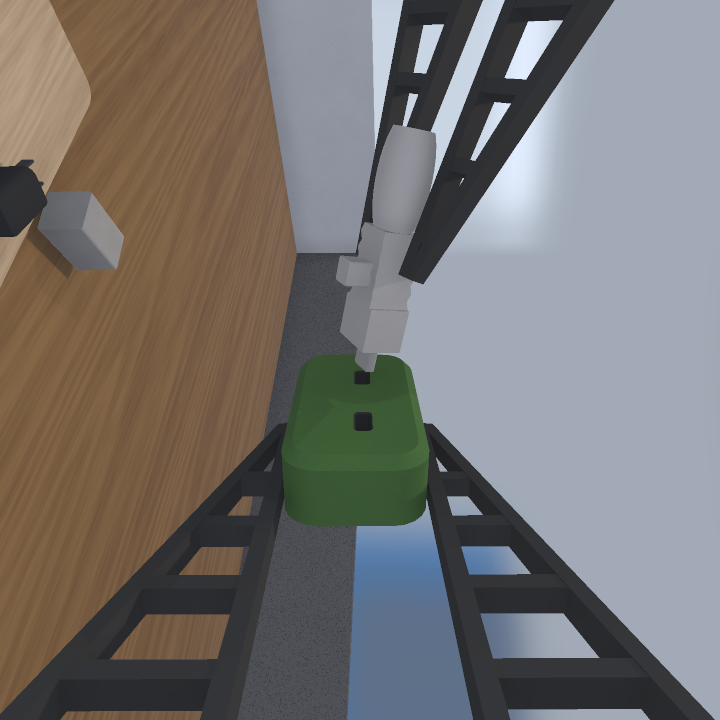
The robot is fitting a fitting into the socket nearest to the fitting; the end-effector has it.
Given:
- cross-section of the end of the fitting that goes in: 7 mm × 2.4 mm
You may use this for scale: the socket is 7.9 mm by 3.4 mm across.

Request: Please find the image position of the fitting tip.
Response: (363, 366)

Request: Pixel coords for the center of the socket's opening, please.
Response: (362, 377)

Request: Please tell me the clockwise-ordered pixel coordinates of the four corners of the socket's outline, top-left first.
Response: (355, 371), (368, 371), (368, 384), (355, 384)

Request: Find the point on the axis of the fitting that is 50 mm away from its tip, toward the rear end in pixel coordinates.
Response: (406, 166)

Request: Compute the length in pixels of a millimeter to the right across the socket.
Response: 3.8

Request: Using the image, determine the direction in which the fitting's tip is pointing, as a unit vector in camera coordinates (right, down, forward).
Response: [-0.19, 0.91, 0.36]

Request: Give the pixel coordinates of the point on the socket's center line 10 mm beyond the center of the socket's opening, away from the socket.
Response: (362, 341)

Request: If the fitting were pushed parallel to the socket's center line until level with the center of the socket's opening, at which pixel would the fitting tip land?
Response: (363, 377)

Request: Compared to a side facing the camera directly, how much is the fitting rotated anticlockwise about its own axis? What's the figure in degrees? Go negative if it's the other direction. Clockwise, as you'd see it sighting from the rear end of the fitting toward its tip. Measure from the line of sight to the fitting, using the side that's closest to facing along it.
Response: 31

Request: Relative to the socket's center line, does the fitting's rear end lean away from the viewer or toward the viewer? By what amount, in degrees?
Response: Away, 1°

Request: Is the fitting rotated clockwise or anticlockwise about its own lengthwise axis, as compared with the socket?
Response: Anticlockwise

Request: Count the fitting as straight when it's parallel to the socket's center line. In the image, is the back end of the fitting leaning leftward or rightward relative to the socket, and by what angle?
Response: Rightward, 11°

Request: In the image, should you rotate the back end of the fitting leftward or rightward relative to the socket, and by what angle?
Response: Leftward, 11°

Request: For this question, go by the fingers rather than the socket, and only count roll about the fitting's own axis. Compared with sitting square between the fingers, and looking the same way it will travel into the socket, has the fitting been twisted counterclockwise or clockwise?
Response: clockwise

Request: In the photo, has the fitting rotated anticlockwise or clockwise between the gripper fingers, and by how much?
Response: It has rotated 10° clockwise between the fingers.
